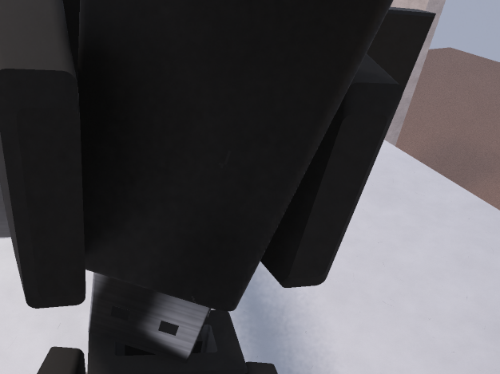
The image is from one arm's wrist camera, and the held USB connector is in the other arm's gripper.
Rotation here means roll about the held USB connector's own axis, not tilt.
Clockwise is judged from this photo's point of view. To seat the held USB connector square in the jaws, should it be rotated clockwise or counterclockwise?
Counterclockwise
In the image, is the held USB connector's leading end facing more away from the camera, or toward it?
Away
